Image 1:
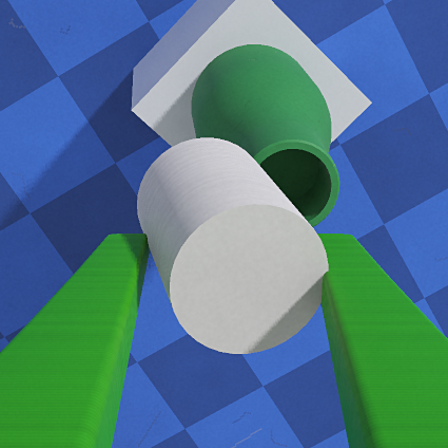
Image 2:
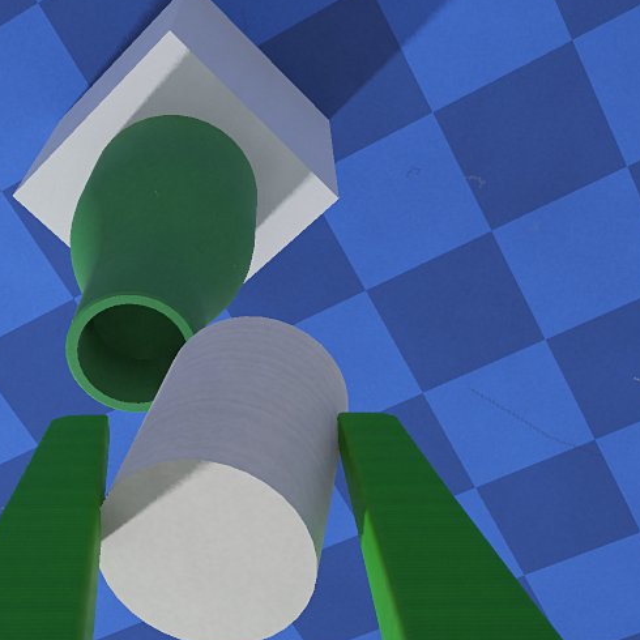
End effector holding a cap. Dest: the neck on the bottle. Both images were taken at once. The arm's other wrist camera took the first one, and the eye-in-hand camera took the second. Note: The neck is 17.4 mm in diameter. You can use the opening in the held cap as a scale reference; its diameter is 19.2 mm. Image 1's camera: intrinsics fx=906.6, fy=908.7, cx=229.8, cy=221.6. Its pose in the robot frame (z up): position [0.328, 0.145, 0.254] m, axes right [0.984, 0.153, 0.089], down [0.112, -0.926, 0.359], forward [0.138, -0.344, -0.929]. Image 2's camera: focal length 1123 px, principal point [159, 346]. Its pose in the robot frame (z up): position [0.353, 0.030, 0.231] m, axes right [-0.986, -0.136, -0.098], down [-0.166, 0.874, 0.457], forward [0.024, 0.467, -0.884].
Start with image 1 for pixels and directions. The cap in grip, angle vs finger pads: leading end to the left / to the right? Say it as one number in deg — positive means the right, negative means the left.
-13
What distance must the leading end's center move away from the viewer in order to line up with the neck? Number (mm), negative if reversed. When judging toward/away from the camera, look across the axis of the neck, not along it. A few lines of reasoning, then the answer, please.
Image 1: leading end at [202, 201], neck at [291, 188]
Image 2: leading end at [256, 397], neck at [132, 354]
Let g be the gap along the axis, d the offset away from image 1's camera, and s the offset to the right in image 1
s ≈ -14.8 mm
In image 1 it looks -4.2 mm out along the axis: 0.36 g + 0.93 d + 0.12 s = -4.2
In image 2 it looks 1.3 mm out along the axis: 0.48 g - 0.75 d + 0.46 s = 1.3
Solving: g = 8.0 mm, d = -5.7 mm
Answer: 5.7
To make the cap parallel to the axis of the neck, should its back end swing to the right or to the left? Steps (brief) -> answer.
Leading end at [202, 201]
30 mm back along its center line: [247, 277]
If it were straight, that would be at [216, 277]
The difference has a component of 29.9 px to the right
At about 7.5 px/mm, that's 29.9 / 7.5 = 4.0 mm
Its back end leans asin(4.0 / 30) = 8° that way, so its leading end points to the left
Answer: Left
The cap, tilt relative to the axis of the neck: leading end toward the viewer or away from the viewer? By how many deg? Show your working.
Leading end at [202, 201]
30 mm back along its center line: [247, 277]
If it were straight, that would be at [216, 277]
The difference has a component of 9.9 px away from the viewer
At about 6.83 px/mm, that's 9.9 / 6.83 = 1.4 mm
Its back end leans asin(1.4 / 30) = 3° that way, so its leading end points toward the viewer
Answer: 3° toward
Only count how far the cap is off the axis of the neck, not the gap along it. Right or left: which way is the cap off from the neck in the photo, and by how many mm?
Left, 14.8 mm
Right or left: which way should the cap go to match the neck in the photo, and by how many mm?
Right, 14.8 mm
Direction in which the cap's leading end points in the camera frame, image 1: [-0.23, -0.36, 0.91]
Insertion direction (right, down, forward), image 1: [-0.09, -0.36, 0.93]
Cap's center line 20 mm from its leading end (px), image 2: [225, 490]
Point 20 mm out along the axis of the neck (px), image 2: [111, 438]
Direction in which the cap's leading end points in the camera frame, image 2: [0.24, -0.44, 0.86]
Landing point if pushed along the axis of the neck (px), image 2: [258, 365]
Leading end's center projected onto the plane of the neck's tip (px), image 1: [199, 185]
